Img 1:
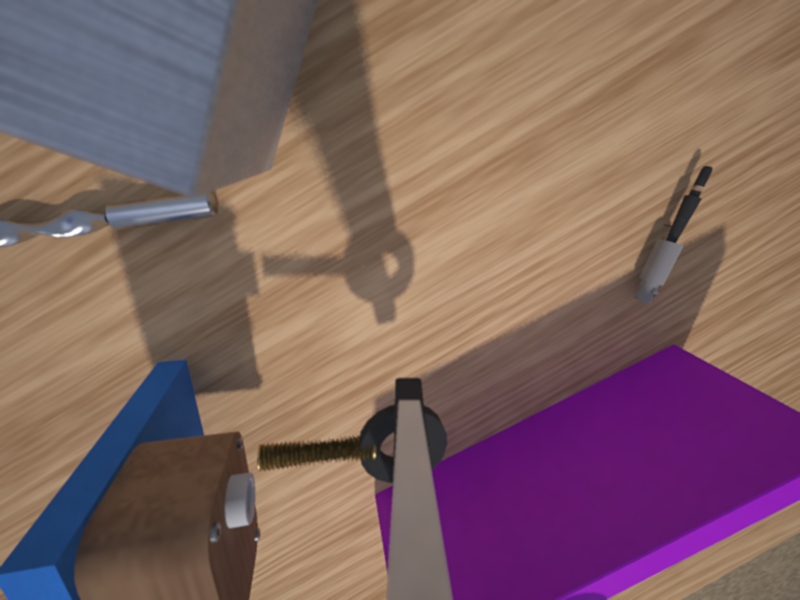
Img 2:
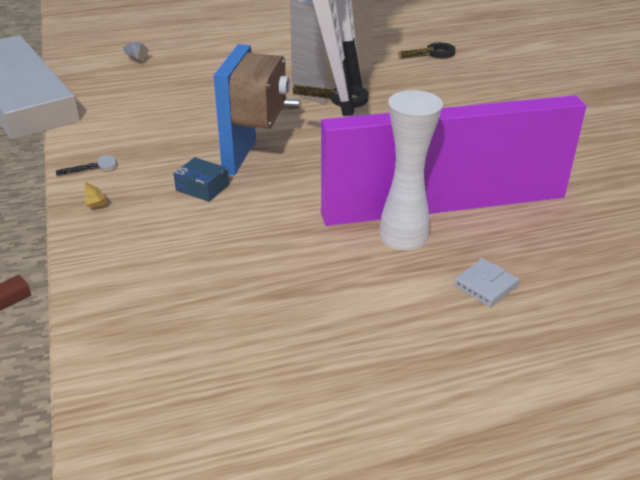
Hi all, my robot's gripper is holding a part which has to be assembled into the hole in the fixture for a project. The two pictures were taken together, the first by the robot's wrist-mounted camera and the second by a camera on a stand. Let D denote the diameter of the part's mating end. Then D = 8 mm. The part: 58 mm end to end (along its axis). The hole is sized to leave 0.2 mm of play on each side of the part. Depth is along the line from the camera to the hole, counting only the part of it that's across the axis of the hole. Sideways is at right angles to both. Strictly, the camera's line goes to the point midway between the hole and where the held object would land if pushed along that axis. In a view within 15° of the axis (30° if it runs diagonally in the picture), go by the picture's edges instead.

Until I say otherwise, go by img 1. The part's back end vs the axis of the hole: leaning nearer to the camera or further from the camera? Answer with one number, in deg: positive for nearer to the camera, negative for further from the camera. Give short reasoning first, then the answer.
Tip at [259, 457]
50 mm back along its center line: [422, 441]
If it were straight, that would be at [422, 435]
The difference has a component of 1.2 px further from the camera
At about 0.65 px/mm, that's 1.2 / 0.65 = 1.8 mm
Its back end leans asin(1.8 / 50) = 2° that way, so its tip points nearer to the camera
So: -2
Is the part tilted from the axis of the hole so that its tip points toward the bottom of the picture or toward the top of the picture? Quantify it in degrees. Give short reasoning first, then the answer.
Tip at [259, 457]
50 mm back along its center line: [422, 441]
If it were straight, that would be at [422, 435]
The difference has a component of 5.8 px toward the bottom of the picture
At about 3.31 px/mm, that's 5.8 / 3.31 = 1.8 mm
Its back end leans asin(1.8 / 50) = 2° that way, so its tip points toward the top of the picture
So: 2° up
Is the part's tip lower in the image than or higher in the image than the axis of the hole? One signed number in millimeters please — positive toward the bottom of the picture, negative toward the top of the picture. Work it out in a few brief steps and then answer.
Tip at [259, 457], hole at [250, 497]
Gap along the axis ≈ 2.5 mm
Pushed straight in, it lands at [250, 458]
Its miss has a component of 38.9 px toward the top of the picture
Scale that way ≈ 3.77 px/mm
Offset = 38.9 / 3.77 = 10.3 mm
So: -10.3
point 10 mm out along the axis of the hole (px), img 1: [286, 492]
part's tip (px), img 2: [293, 89]
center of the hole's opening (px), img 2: [287, 85]
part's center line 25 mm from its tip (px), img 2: [325, 93]
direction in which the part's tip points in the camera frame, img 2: [-0.96, -0.17, 0.21]
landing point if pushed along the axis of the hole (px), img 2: [290, 88]
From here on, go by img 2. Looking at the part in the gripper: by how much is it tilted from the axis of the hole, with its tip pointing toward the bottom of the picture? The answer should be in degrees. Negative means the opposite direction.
-1
